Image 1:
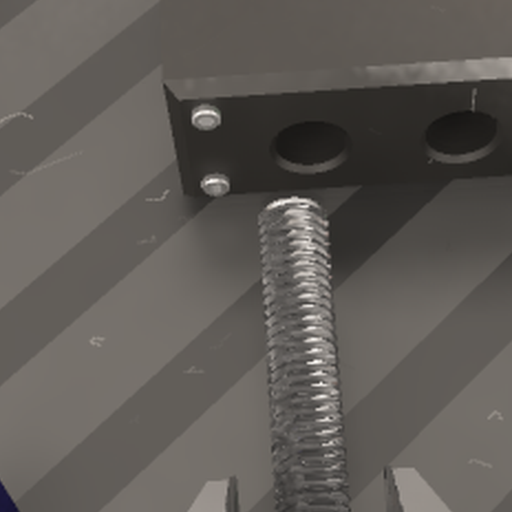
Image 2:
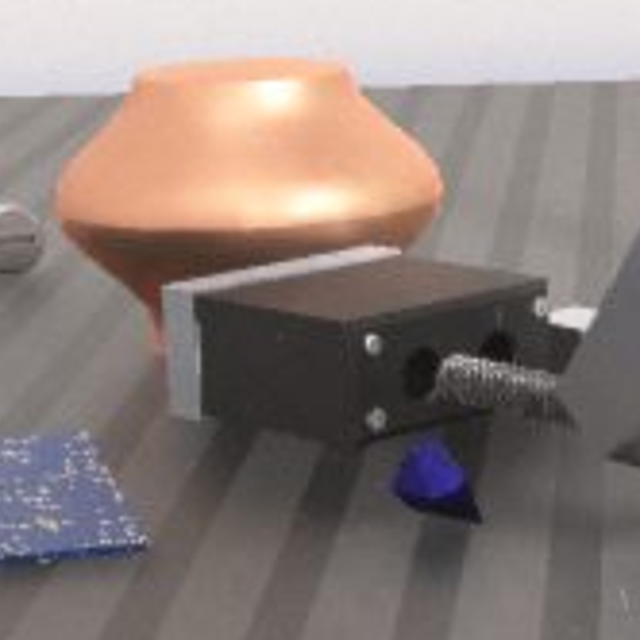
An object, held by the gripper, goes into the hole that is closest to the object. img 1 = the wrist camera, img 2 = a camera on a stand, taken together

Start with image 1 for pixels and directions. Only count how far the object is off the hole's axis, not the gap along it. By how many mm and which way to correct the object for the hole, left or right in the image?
3.4 mm right
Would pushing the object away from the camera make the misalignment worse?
No
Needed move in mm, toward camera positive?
-2.0 mm
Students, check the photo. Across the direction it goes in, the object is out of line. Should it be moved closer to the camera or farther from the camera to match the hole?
Farther
